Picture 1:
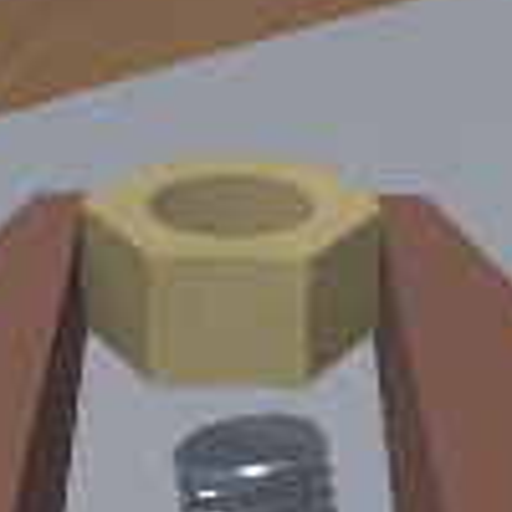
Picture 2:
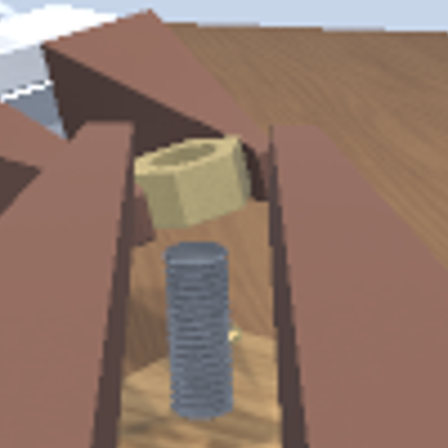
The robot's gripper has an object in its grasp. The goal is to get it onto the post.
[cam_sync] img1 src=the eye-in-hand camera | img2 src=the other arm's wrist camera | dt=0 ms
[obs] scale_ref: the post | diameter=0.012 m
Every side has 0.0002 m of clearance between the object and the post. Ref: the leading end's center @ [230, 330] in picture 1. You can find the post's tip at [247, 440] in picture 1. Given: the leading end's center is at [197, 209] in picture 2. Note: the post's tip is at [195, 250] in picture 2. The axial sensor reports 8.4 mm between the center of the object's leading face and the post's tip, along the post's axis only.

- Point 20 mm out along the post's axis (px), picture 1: [206, 187]
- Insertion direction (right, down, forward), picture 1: [0.15, 0.94, 0.31]
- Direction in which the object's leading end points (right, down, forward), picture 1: [-0.01, 0.91, 0.42]
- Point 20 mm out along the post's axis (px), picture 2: [190, 144]
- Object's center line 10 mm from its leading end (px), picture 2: [183, 156]
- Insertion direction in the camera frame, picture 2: [0.04, 0.95, 0.32]
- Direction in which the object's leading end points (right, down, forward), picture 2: [0.23, 0.93, 0.27]
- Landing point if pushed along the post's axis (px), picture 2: [199, 252]
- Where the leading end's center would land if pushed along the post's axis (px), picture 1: [247, 433]
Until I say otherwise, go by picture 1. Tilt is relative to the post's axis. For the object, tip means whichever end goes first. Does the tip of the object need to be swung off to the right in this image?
Yes.
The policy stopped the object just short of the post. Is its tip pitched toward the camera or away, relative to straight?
Its tip is pitched away from the camera.
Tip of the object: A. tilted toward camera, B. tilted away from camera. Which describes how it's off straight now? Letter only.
B
